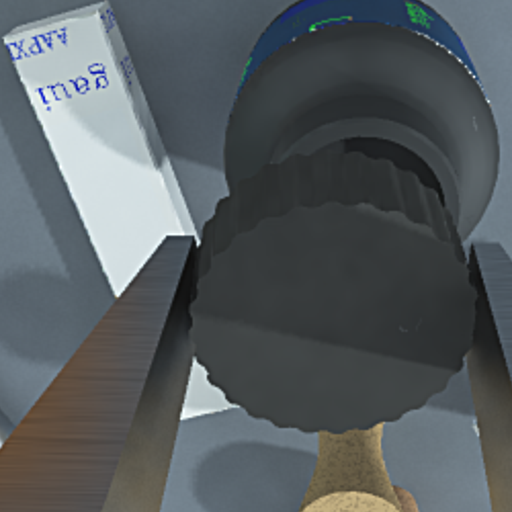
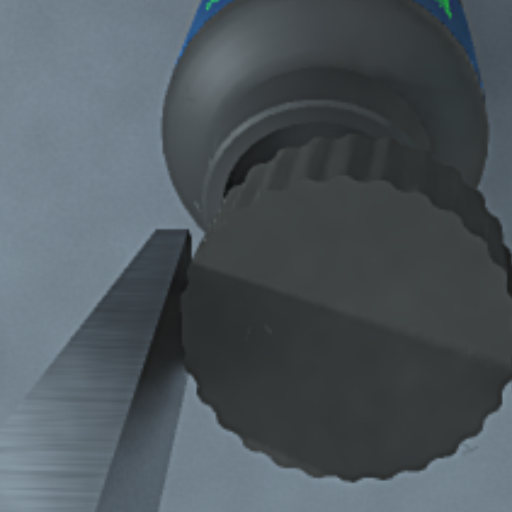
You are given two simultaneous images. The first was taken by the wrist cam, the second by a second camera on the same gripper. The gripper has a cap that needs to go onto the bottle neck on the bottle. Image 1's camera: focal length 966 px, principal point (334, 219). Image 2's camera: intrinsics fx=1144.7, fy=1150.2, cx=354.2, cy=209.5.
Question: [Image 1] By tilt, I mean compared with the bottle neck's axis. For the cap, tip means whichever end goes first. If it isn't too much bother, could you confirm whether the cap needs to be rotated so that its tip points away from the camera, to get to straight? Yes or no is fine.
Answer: Yes
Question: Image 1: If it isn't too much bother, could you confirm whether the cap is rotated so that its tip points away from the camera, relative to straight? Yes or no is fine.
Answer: No
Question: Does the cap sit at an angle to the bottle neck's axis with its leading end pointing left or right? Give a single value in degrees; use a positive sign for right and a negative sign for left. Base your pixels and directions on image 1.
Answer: -4
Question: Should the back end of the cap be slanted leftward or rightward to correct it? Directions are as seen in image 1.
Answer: It should be slanted leftward.
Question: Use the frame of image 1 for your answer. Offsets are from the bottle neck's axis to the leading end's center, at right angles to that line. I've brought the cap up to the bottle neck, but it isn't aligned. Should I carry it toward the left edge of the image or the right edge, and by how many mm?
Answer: The right edge, 5.2 mm
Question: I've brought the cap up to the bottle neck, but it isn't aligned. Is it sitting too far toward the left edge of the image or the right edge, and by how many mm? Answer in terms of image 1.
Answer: The left edge, 5.2 mm
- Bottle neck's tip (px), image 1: (363, 213)
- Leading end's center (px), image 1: (329, 268)
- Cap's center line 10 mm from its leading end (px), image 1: (333, 309)
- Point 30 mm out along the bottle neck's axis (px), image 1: (367, 308)
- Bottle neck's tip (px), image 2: (319, 211)
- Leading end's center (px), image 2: (356, 283)
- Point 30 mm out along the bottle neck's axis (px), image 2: (309, 338)
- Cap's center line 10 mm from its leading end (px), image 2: (349, 321)
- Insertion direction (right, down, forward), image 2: [0.01, -0.48, 0.88]
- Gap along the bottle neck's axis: 18.5 mm
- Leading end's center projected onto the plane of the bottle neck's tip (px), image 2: (357, 210)
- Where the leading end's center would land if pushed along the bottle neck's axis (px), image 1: (330, 214)
